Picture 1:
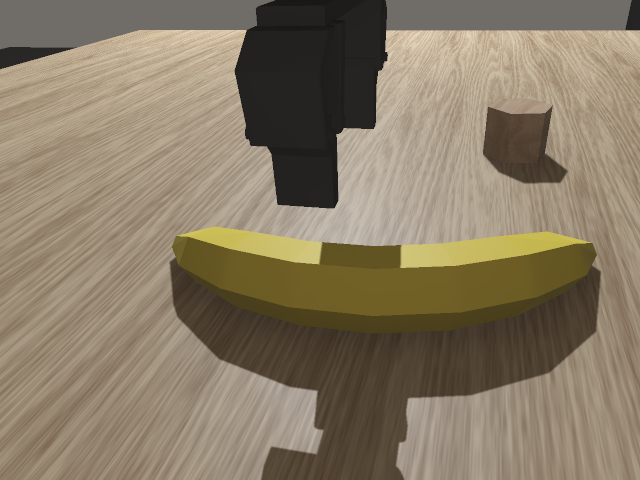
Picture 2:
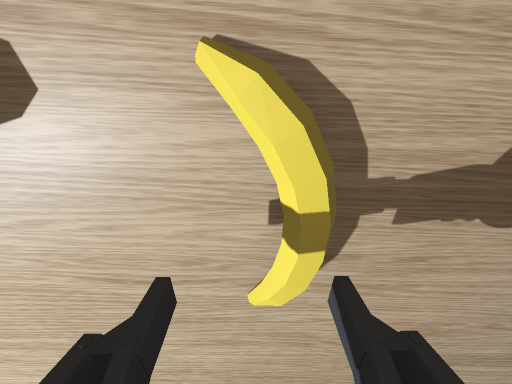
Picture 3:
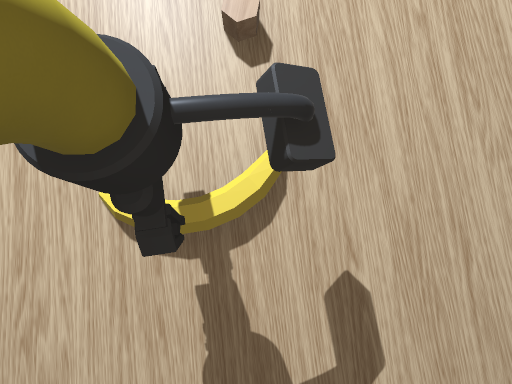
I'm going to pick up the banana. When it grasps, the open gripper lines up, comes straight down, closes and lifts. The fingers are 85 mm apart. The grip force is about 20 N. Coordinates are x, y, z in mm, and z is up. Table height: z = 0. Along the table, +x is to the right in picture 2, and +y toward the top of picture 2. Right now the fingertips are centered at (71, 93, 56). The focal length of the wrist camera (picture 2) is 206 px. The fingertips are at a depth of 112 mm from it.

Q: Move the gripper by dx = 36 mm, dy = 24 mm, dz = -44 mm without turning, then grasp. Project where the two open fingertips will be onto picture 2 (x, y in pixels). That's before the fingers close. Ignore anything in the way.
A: (242, 208) and (367, 208)

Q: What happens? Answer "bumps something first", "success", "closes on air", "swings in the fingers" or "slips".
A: success
